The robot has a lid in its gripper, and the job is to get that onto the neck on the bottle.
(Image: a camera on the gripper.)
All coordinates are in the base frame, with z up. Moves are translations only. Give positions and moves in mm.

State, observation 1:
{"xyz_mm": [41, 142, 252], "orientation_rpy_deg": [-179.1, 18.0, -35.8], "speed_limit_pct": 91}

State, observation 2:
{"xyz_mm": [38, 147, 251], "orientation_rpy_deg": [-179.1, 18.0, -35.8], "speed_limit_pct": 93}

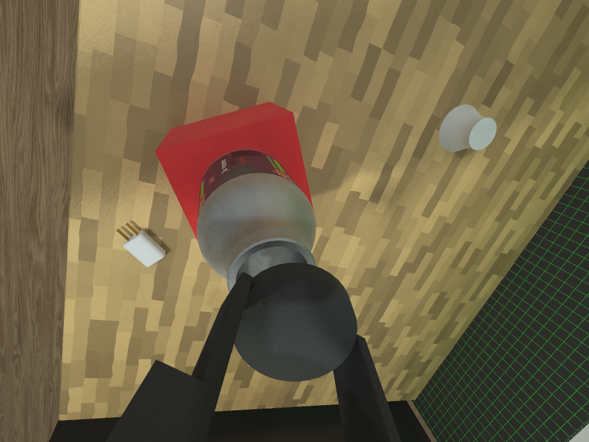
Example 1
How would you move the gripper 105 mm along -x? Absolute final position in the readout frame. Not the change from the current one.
[-67, 147, 251]
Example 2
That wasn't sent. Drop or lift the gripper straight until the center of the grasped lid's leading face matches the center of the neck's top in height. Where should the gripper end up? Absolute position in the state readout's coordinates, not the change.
[38, 147, 227]
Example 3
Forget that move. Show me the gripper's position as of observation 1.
[41, 142, 252]
